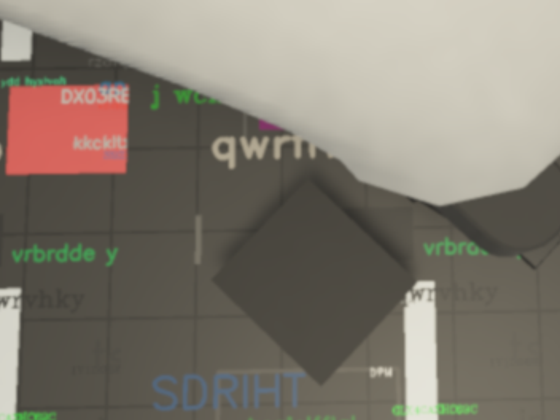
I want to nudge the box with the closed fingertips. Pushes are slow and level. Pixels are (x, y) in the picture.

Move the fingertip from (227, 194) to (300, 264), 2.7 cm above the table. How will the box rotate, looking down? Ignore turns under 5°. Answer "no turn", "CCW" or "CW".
no turn
